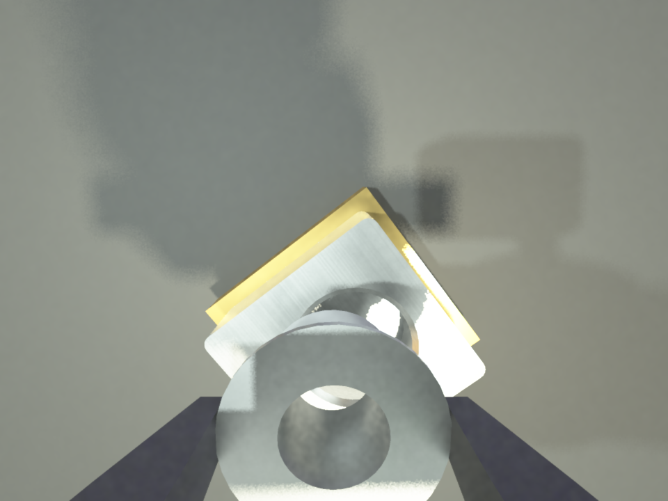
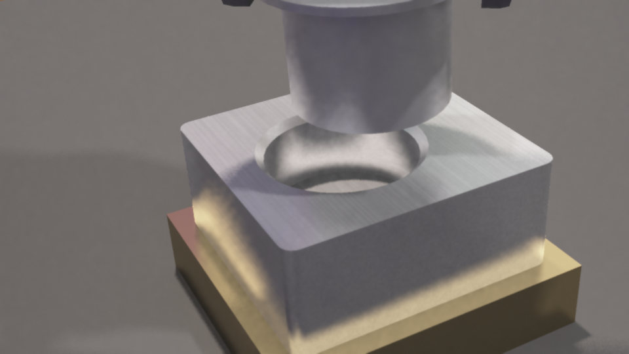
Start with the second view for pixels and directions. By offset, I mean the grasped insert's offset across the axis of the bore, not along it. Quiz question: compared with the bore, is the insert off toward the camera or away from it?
Toward it
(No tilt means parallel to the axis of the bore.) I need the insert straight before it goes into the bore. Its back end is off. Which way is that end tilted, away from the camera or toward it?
Toward the camera.
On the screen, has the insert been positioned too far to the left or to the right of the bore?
It has been positioned too far to the right.
